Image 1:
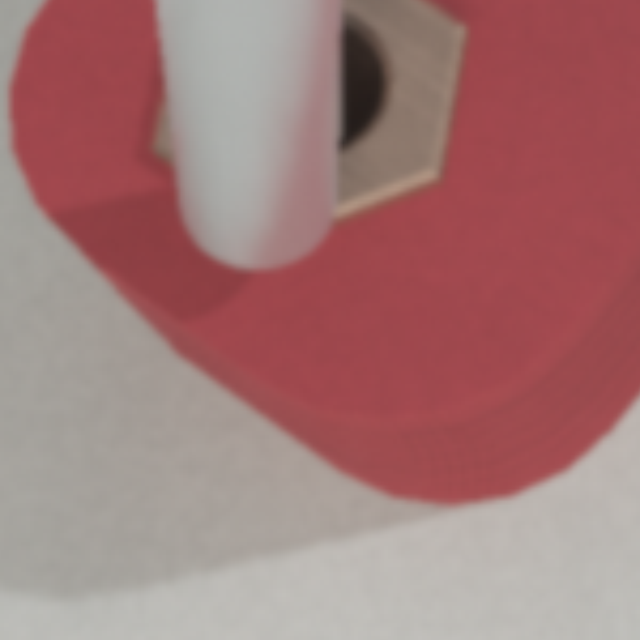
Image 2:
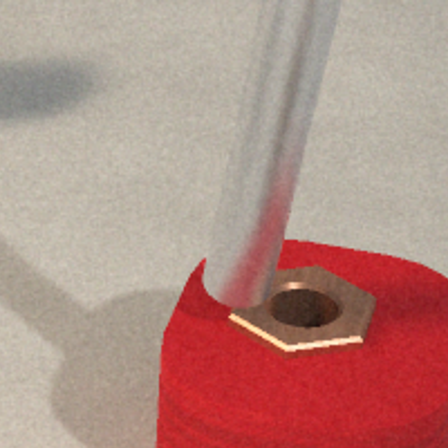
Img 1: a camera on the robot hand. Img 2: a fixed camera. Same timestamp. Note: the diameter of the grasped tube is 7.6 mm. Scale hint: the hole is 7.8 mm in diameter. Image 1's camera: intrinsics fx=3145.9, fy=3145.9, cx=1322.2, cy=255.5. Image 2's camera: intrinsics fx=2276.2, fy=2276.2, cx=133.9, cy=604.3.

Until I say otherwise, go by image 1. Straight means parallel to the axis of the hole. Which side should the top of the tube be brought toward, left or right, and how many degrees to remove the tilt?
Left, 12°

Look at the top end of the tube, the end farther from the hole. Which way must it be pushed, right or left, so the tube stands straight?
Left

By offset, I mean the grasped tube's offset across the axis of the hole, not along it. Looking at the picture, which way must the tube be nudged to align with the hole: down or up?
Up

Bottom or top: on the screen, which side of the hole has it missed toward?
bottom

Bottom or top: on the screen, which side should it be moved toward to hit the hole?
top

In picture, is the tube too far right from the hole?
No

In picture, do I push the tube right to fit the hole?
Yes

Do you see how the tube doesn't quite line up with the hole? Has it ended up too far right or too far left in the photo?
It's ended up too far left.
